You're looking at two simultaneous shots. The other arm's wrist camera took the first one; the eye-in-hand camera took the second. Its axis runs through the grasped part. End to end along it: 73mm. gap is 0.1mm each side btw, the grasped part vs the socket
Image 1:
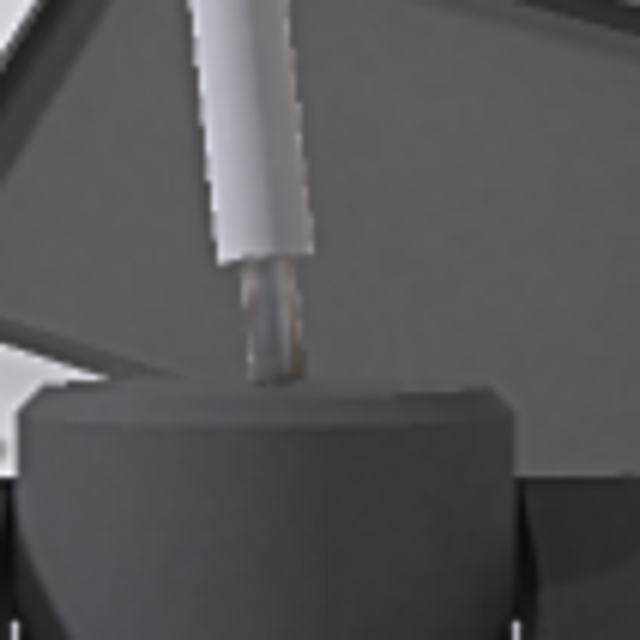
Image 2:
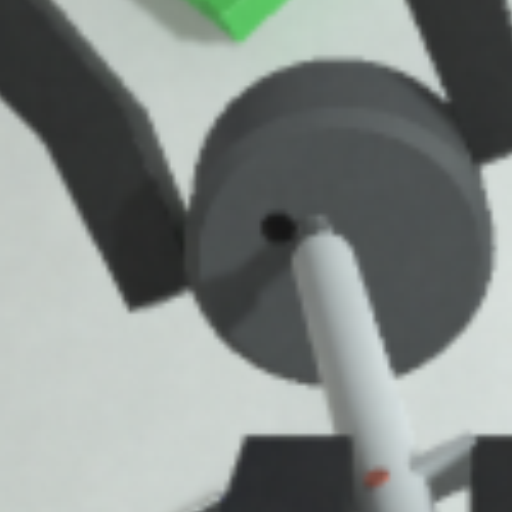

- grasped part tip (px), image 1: x=279, y=383
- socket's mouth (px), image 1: x=333, y=389
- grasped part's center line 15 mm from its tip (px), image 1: x=254, y=153
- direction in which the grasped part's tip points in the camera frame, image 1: [0.11, 0.99, -0.02]
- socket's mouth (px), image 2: x=278, y=228
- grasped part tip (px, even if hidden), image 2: x=313, y=227
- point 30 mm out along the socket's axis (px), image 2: x=272, y=368
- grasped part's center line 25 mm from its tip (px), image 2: x=345, y=340
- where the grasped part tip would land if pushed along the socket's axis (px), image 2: x=313, y=226
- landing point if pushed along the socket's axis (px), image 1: x=279, y=388
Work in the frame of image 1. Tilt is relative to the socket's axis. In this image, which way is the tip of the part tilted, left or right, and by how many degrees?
Right, 6 degrees
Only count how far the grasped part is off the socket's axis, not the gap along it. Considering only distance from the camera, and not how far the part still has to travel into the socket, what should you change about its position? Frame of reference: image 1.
Move it closer to the camera
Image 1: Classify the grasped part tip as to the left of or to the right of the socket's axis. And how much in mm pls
3.5 mm left
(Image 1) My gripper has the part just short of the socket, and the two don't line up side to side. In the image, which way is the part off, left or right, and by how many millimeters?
Left, 3.5 mm
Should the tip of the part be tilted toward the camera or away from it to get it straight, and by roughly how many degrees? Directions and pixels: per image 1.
Away from the camera, 3°
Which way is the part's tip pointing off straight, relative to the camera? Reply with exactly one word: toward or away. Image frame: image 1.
toward
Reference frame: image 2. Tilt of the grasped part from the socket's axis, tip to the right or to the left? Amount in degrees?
7° left
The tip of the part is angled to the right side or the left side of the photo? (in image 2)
It is angled to the left side.
